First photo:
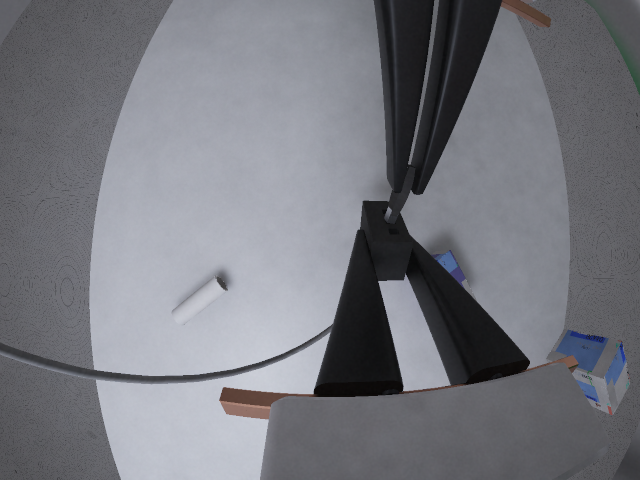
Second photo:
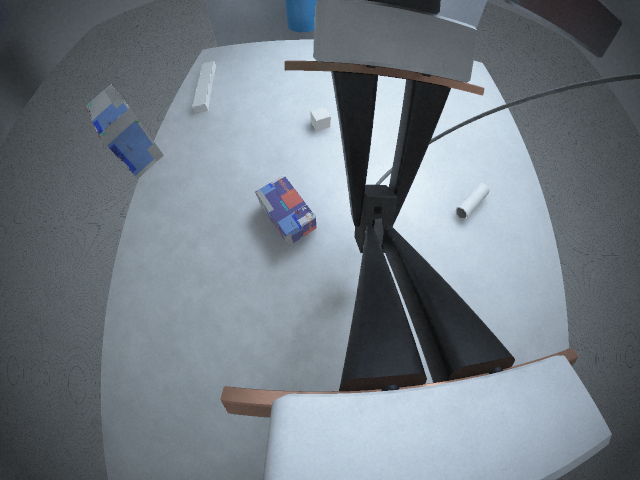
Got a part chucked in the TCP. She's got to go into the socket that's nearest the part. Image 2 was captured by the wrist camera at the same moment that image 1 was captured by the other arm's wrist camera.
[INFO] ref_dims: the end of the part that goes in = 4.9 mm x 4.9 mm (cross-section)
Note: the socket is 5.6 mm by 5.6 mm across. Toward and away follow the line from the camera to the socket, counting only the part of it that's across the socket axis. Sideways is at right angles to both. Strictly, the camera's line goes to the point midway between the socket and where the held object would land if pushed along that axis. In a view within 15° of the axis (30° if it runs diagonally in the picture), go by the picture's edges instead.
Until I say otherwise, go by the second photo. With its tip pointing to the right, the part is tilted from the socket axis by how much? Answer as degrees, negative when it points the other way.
+14
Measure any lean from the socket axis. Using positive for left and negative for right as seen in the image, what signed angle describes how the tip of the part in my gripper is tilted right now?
-14°
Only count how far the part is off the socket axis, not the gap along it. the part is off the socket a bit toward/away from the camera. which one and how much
toward, 1.2 mm
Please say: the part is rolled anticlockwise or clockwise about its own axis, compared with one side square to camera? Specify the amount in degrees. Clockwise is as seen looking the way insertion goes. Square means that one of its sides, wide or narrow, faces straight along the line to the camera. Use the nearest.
Hard to tell from this view: somewhere between 11 deg clockwise and 28 deg anticlockwise. A closer look or another angle would help.
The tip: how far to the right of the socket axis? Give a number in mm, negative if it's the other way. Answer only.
+2.3
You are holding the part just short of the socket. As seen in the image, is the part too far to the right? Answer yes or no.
Yes
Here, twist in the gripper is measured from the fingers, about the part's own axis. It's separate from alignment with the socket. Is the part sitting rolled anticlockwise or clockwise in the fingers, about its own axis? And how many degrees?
Hard to tell from this view: probably between 13 deg clockwise and 21 deg anticlockwise. A closer look or another angle would help.
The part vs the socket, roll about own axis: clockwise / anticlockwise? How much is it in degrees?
Can't tell exactly from this view: somewhere between 14 deg clockwise and 20 deg anticlockwise. A closer look or another angle would help.
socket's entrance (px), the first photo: [390, 220]
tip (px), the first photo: [389, 221]
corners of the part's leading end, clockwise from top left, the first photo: [383, 218], [391, 219], [394, 224], [386, 222]
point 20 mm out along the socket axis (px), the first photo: [394, 189]
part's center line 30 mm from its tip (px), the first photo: [408, 172]
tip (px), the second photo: [378, 221]
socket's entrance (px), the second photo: [376, 223]
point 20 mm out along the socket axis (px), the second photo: [383, 237]
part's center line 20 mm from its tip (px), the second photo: [378, 236]
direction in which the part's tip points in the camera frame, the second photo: [0.18, -0.54, 0.83]
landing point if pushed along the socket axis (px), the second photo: [378, 220]
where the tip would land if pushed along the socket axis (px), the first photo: [388, 223]
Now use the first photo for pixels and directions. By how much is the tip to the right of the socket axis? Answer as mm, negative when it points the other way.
-0.6
